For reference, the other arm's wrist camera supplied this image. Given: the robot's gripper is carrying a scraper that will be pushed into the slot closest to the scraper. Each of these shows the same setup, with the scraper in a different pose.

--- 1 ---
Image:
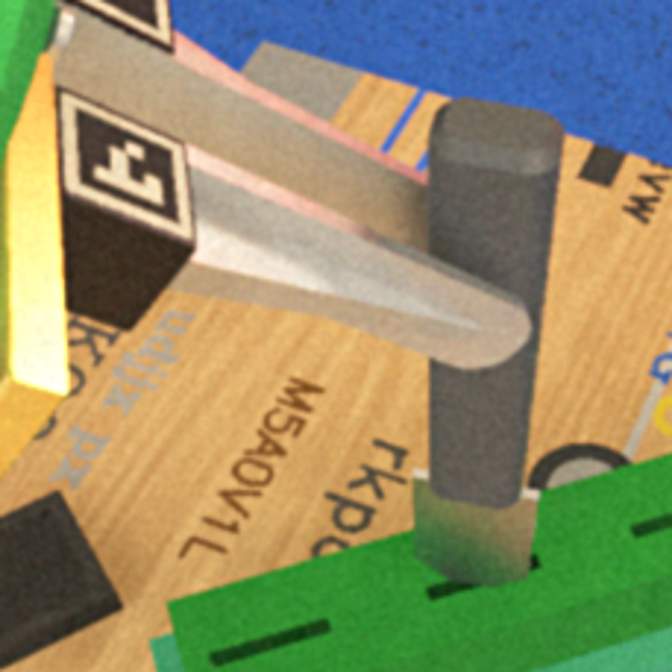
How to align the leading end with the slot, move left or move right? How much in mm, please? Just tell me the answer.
Right, 3.0 mm

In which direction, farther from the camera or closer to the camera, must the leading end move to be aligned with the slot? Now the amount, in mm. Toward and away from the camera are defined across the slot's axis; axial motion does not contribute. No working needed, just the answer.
Farther, 1.3 mm

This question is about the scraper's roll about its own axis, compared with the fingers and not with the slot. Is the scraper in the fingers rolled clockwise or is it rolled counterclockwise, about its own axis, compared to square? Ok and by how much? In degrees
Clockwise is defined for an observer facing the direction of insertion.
Clockwise, 22°

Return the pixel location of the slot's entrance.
(484, 577)

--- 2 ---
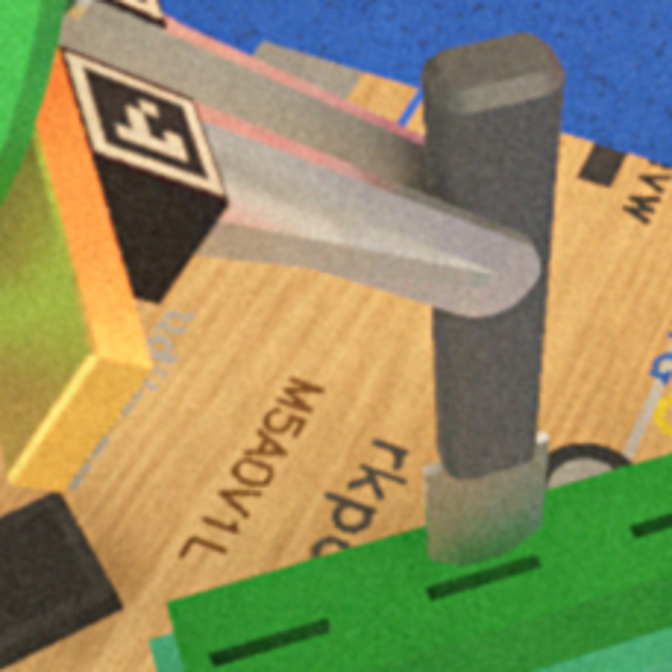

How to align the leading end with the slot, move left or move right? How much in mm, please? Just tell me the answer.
0.0 mm

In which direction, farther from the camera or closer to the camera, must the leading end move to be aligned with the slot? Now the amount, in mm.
0.0 mm

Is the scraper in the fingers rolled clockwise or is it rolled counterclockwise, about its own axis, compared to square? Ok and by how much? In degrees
0°

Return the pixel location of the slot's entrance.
(484, 577)

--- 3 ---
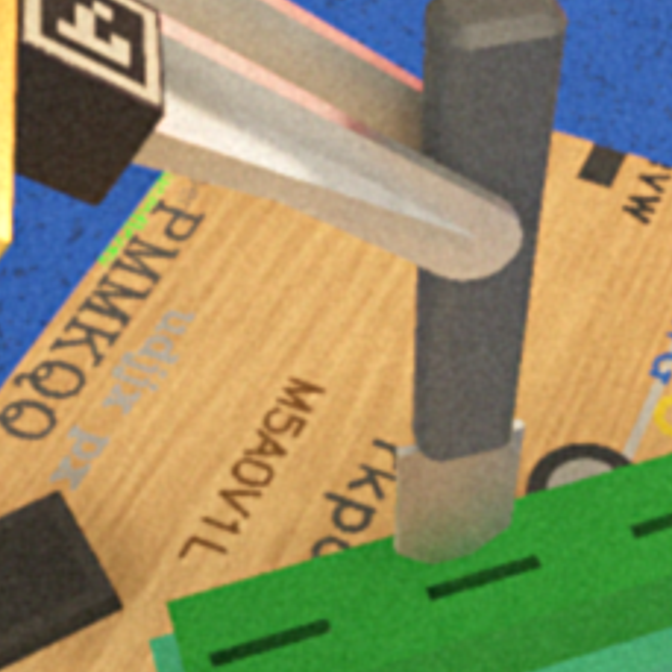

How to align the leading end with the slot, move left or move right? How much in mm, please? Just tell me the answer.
Right, 7.0 mm

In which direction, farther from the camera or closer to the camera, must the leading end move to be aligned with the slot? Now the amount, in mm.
Farther, 1.9 mm

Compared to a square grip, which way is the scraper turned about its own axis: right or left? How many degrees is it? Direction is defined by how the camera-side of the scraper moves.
Right, 11°

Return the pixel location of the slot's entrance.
(484, 577)

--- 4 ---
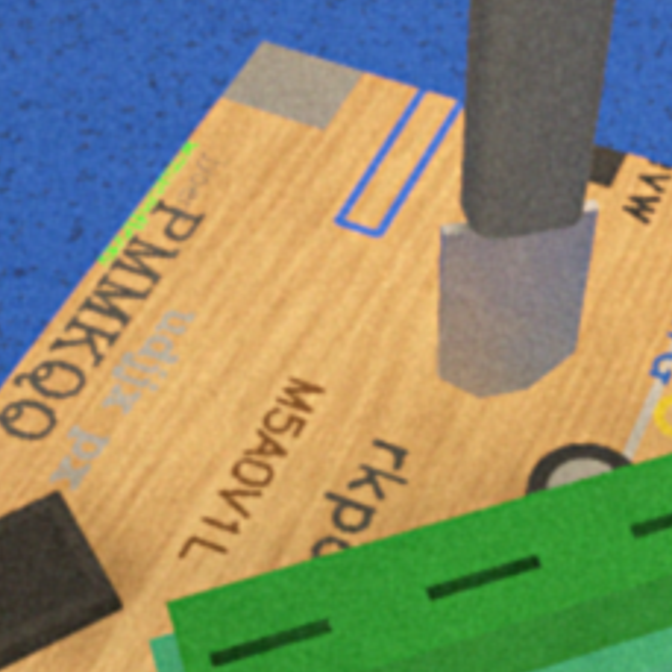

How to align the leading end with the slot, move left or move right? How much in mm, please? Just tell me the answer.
Left, 2.7 mm

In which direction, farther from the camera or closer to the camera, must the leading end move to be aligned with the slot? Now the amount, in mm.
Closer, 1.0 mm

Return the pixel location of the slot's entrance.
(484, 577)

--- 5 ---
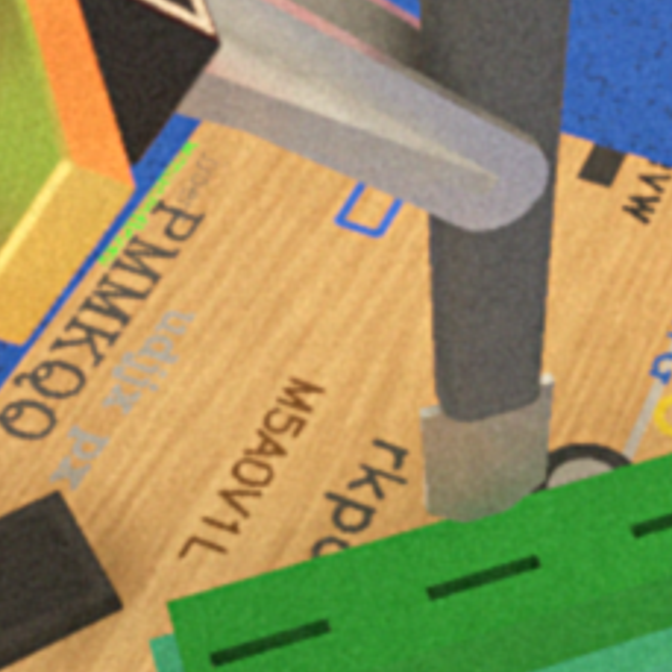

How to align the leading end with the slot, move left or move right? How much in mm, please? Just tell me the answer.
Right, 0.1 mm

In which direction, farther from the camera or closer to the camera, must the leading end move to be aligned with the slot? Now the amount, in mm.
Closer, 0.2 mm

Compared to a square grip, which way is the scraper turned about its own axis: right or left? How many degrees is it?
0°

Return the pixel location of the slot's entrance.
(484, 577)
